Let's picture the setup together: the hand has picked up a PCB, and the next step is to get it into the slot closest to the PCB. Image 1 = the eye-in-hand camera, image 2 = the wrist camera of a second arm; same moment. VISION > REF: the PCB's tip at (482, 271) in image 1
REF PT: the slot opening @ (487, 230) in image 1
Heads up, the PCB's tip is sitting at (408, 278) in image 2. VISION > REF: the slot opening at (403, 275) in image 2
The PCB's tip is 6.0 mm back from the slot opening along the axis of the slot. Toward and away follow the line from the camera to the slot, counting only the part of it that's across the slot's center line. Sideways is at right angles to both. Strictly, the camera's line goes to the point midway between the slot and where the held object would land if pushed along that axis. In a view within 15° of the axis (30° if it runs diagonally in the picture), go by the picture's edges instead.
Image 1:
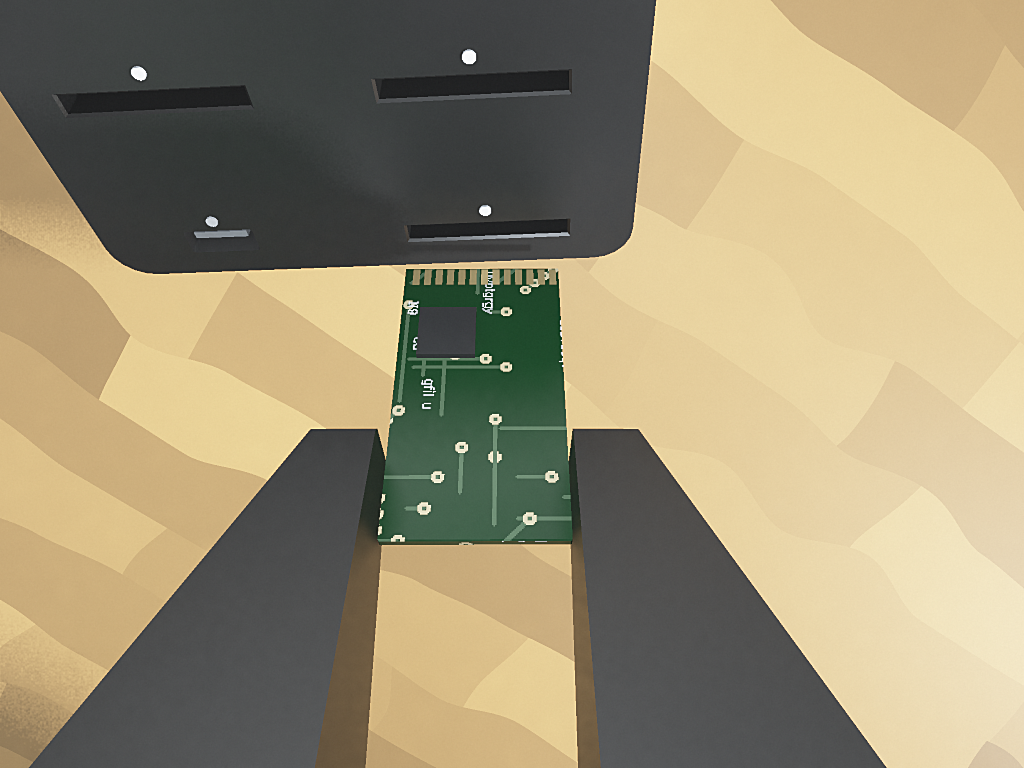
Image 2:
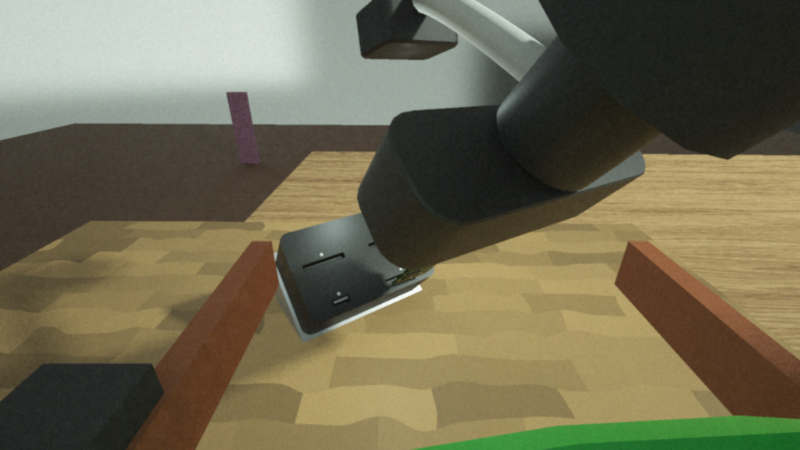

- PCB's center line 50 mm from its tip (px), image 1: (475, 530)
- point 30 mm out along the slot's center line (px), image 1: (483, 363)
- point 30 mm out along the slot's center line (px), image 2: (421, 259)
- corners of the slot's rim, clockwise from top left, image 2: (385, 280), (418, 266), (421, 270), (387, 284)
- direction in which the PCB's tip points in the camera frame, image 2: [-0.37, 0.45, 0.81]
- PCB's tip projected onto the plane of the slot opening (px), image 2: (405, 281)
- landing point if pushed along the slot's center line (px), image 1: (483, 247)
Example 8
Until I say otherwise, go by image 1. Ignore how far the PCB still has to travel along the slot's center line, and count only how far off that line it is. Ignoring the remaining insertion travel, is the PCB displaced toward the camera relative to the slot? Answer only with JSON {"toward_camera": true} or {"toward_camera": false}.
{"toward_camera": false}
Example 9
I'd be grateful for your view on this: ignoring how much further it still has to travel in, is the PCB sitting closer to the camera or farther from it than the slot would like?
farther
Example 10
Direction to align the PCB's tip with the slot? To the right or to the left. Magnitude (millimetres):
right, 0.7 mm
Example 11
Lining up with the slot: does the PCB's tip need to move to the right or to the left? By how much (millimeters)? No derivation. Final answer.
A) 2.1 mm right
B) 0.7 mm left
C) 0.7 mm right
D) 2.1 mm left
C
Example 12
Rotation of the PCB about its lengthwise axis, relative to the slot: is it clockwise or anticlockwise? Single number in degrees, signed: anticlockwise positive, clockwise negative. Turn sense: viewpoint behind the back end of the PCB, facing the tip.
-3
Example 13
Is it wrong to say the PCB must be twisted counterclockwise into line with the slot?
No
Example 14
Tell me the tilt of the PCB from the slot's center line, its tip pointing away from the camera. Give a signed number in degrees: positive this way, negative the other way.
-1
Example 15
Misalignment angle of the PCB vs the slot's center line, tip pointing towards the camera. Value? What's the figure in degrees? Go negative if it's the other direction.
+1
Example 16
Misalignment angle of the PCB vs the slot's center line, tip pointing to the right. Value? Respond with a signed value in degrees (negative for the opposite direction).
0
